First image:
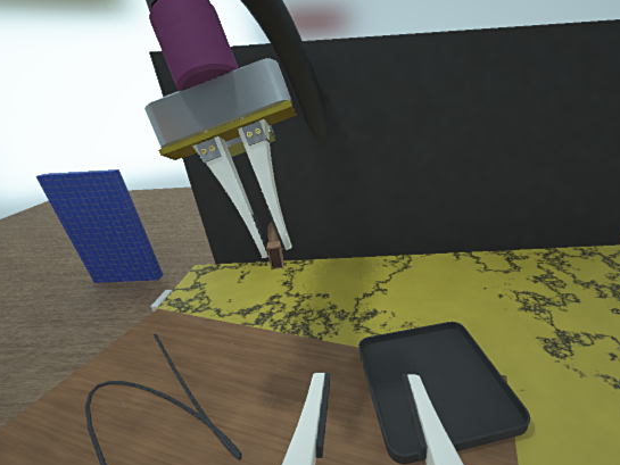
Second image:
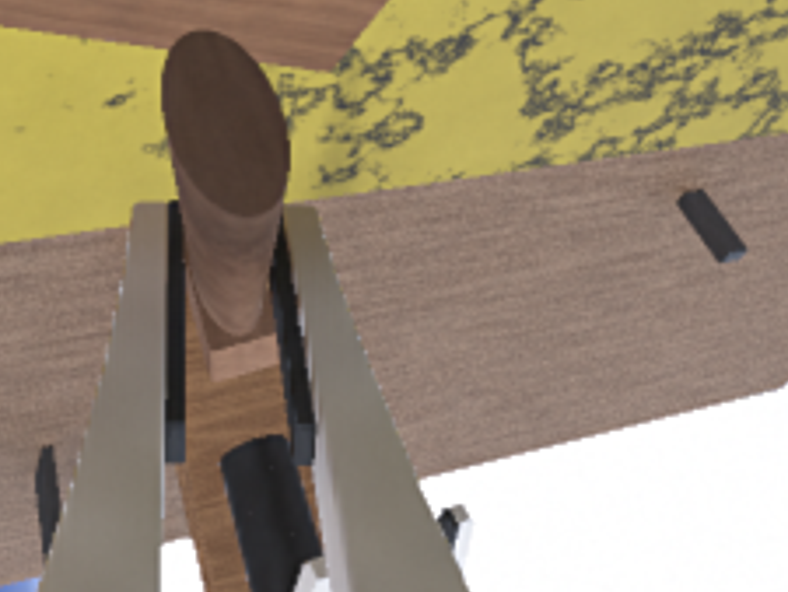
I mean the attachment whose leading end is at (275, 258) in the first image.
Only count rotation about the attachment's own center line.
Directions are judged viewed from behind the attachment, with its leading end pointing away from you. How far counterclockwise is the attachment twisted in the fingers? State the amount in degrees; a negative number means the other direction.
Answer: 15
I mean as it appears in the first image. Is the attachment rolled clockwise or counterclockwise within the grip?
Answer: Clockwise
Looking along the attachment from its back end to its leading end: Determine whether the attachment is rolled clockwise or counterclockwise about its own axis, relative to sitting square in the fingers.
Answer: Counterclockwise
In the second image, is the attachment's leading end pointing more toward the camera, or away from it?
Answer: Away
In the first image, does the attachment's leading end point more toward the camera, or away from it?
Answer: Toward
